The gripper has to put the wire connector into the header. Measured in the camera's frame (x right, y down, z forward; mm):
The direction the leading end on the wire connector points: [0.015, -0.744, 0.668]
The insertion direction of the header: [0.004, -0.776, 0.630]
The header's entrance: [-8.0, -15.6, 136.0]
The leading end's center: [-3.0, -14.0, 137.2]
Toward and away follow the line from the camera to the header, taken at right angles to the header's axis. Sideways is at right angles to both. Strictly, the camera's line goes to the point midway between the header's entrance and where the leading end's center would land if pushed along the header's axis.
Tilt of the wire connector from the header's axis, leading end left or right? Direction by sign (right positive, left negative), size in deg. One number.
1

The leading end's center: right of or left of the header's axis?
Right

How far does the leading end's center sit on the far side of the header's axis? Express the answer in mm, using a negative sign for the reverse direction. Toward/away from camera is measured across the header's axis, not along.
1.7
